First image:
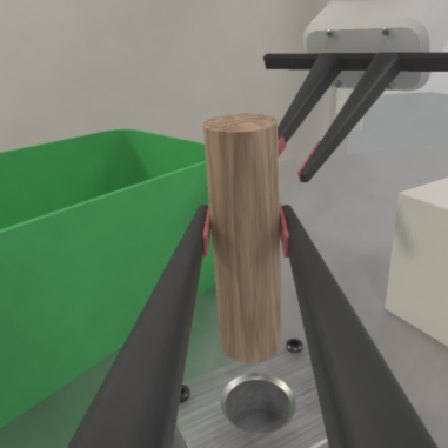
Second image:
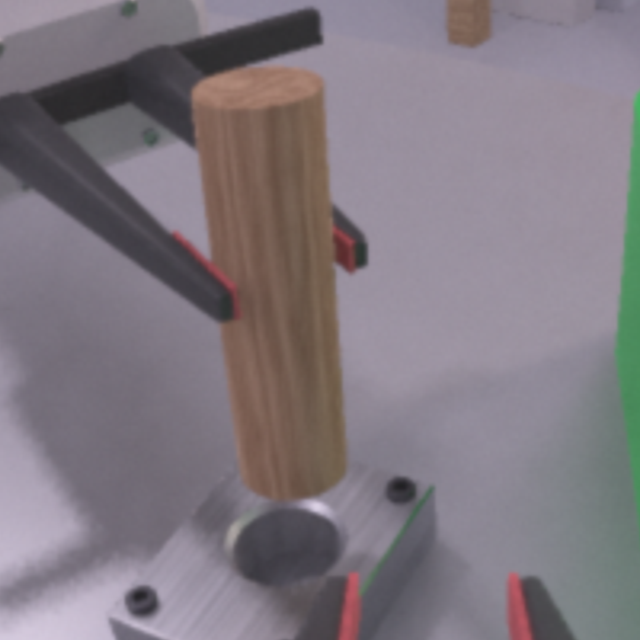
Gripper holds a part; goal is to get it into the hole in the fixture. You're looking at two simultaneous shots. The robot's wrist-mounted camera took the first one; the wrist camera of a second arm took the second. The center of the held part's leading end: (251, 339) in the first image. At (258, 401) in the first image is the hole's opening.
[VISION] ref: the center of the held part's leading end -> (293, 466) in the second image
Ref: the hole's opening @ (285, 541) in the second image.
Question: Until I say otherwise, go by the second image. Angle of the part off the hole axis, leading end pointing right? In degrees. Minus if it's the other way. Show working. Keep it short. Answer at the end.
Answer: Leading end at (293, 466)
50 mm back along its center line: (270, 233)
If it were straight, that would be at (262, 243)
The difference has a component of 9.5 px right
At about 5.97 px/mm, that's 9.5 / 5.97 = 1.6 mm
Its tail end leans asin(1.6 / 50) = 2° that way, so its leading end points left
Answer: -2

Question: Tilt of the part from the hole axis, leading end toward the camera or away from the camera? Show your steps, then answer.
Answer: If it were straight, the part would be seen about 49° from end-on
It's seen about 52° from end-on
Its tail end leans 52 - 49 = 3° away from the camera, so its leading end points toward the camera
Answer: Toward

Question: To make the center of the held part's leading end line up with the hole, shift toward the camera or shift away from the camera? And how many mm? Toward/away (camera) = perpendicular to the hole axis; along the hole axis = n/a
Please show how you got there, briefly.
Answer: The second image: leading end at (293, 466), hole at (285, 541)
The first image: leading end at (251, 339), hole at (258, 401)
Let g be the gap along the axis, d the offset away from the second image's camera, and s the offset to the right in the second image
s ≈ 3.9 mm
In the second image it looks 14.0 mm out along the axis: 0.71 g + 0.71 d - 0.01 s = 14.0
In the first image it looks 18.4 mm out along the axis: 0.7 g - 0.67 d + 0.25 s = 18.4
Solving: g = 22.4 mm, d = -2.6 mm
Answer: 2.6 mm away
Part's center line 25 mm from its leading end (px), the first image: (247, 277)
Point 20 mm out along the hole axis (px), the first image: (259, 353)
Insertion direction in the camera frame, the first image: [0.00, 0.95, 0.30]
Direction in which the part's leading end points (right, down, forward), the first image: [0.05, 0.94, 0.34]
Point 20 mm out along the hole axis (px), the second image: (274, 470)
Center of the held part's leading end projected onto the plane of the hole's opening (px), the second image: (305, 546)
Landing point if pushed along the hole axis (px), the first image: (250, 392)

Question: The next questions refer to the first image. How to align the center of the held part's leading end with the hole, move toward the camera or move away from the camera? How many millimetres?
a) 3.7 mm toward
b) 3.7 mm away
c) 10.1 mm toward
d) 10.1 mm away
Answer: a

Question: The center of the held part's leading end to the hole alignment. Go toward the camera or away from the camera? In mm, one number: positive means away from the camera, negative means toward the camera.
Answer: -3.7

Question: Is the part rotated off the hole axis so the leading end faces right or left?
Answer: Right
